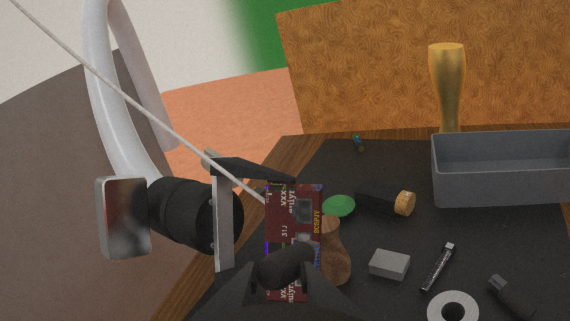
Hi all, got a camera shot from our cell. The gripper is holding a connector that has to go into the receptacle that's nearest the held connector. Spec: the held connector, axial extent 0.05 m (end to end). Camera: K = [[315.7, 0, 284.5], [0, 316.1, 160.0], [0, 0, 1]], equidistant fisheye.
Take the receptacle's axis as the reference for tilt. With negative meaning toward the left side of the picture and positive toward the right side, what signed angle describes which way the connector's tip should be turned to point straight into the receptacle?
-19°
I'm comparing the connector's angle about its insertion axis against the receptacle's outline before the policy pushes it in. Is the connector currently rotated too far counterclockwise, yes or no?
No.
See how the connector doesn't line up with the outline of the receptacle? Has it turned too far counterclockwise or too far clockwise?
clockwise
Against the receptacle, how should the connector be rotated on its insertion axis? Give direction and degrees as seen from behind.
Anticlockwise 10°
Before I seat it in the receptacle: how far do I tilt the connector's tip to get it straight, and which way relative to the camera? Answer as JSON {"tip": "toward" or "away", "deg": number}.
{"tip": "toward", "deg": 4}
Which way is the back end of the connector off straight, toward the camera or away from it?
Toward the camera, by 4°.
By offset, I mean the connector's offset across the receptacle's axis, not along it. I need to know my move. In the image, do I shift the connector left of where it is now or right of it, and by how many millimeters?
Left of it, 5.5 mm
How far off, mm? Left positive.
-5.5 mm
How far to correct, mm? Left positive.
5.5 mm
